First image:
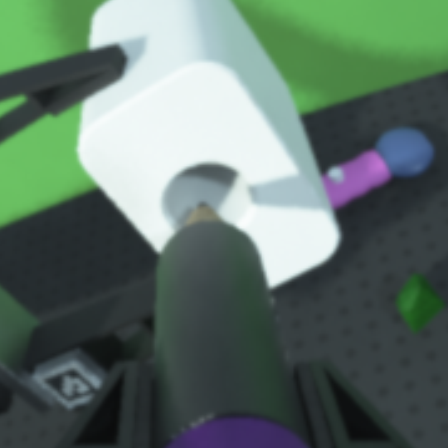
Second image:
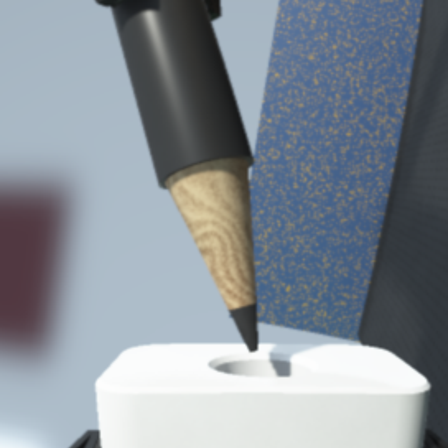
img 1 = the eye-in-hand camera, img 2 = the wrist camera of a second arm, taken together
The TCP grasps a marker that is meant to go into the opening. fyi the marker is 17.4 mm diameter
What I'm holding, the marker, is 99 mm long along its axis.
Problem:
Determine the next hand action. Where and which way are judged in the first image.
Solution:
Tilt the marker's tail end 16° away from the viewer, pivoting on its leading end. Shift the marker 1.4 mm to the right and 1.1 mm away from the viewer. Then push it straight in.
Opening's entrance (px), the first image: [209, 202]
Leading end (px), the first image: [202, 205]
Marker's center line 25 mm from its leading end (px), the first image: [208, 250]
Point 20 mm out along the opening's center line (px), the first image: [218, 262]
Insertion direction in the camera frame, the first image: [-0.07, -0.75, 0.65]
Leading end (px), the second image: [254, 351]
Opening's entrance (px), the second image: [263, 363]
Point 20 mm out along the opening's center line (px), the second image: [264, 252]
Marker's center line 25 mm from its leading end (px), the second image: [218, 216]
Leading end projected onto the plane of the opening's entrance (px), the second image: [254, 364]
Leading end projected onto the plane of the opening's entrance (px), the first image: [201, 198]
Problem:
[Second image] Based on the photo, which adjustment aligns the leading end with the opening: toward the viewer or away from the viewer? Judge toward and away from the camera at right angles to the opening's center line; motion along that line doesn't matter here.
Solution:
Away
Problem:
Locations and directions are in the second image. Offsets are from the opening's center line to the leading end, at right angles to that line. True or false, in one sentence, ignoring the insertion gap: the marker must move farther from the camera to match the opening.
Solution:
True, it must move farther from the camera.
